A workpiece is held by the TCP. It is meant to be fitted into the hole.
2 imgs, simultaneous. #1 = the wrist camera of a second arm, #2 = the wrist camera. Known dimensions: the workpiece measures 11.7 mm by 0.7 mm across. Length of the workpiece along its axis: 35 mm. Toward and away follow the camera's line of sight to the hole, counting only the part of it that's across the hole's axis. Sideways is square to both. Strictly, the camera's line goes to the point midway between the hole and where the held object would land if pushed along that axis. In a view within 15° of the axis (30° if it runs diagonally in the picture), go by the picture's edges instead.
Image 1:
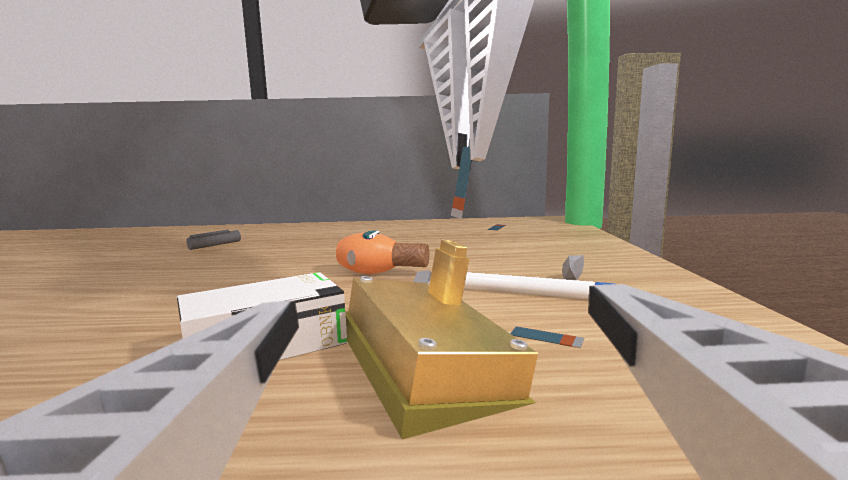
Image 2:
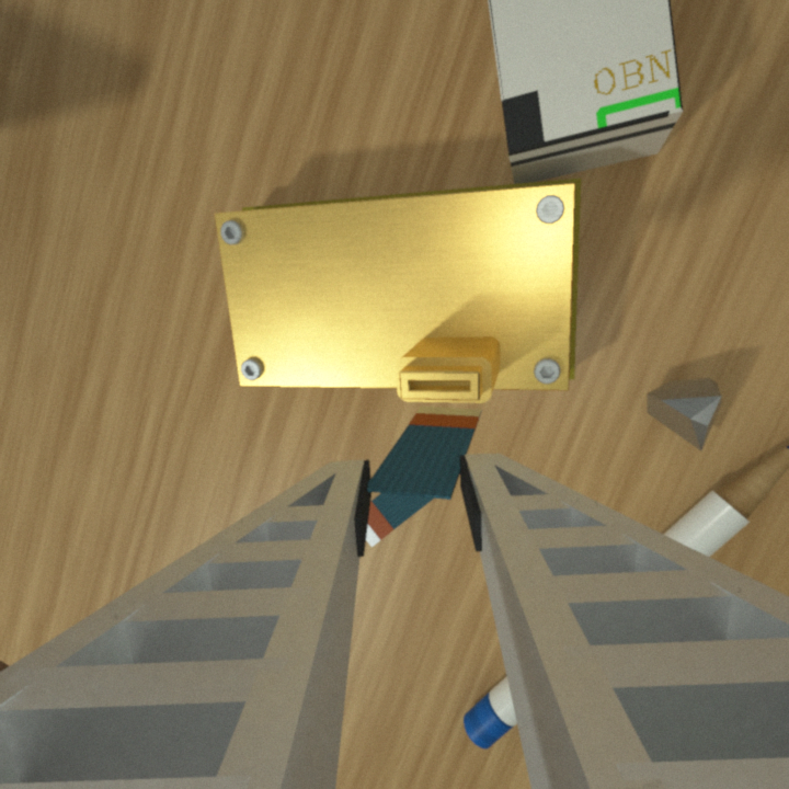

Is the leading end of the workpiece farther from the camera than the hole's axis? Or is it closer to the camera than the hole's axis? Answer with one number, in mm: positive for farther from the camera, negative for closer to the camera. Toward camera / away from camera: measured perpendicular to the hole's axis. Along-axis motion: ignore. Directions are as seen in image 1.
5
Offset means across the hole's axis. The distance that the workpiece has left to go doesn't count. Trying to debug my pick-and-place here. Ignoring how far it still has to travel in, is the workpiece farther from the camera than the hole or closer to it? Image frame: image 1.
Farther
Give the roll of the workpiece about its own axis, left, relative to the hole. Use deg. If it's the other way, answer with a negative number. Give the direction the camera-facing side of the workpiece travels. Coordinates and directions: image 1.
2
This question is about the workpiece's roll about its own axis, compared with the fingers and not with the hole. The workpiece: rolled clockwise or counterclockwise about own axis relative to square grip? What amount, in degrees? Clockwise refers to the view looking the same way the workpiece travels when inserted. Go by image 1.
2° clockwise
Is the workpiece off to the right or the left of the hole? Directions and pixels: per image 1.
It's off to the left.
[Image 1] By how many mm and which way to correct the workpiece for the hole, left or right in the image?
1 mm right
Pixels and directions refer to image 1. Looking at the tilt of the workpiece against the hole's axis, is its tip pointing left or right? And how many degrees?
0°
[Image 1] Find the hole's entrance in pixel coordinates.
(454,243)
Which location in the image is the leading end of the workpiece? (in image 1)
(456,217)
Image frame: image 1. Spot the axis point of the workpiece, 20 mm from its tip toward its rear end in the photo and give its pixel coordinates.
(463,177)
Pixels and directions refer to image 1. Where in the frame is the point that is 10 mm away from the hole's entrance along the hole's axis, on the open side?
(457,223)
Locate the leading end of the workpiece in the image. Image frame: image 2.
(450,409)
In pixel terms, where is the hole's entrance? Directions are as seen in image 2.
(438,386)
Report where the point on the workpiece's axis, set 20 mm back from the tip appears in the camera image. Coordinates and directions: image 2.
(429,449)
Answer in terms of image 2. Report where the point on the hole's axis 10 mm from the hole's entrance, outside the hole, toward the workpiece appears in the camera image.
(429,400)
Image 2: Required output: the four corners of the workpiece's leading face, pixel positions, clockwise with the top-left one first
(420,406), (481,409), (481,412), (420,409)
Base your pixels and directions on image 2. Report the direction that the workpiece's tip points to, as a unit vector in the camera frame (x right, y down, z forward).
[0.26, -0.29, 0.92]
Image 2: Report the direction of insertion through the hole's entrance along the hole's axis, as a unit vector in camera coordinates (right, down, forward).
[0.26, -0.29, 0.92]
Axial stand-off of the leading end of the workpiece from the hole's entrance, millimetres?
13 mm
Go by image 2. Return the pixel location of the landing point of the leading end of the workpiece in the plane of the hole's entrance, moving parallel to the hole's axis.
(460,390)
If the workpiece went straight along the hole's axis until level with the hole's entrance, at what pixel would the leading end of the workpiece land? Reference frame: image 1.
(451,241)
